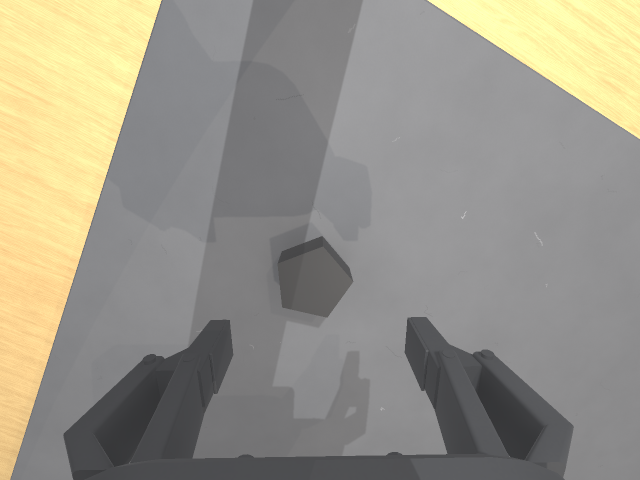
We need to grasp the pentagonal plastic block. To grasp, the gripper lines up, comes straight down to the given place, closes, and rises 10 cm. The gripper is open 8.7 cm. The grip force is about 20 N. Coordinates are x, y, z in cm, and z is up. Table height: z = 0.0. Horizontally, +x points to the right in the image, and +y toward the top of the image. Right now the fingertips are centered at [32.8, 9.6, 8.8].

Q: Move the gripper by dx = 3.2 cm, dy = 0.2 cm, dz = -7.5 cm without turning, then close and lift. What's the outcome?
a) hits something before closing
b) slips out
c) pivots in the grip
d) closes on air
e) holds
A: a

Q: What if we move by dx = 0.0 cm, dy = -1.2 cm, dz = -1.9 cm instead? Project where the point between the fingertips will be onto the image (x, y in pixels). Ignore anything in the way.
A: [318, 335]

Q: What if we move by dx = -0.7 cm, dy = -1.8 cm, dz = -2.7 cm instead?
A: [306, 336]

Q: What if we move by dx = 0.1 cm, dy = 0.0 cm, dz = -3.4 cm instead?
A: [320, 303]

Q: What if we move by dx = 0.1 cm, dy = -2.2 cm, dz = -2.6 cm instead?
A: [320, 342]
